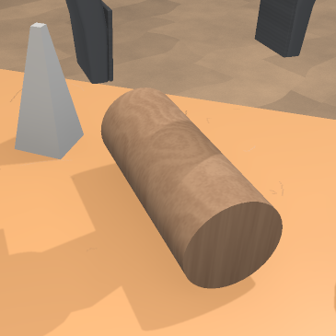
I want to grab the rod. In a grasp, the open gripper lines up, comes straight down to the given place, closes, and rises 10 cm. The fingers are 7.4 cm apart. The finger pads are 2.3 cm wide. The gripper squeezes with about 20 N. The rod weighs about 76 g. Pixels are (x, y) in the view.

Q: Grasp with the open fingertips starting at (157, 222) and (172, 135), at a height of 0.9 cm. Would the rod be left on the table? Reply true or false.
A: true
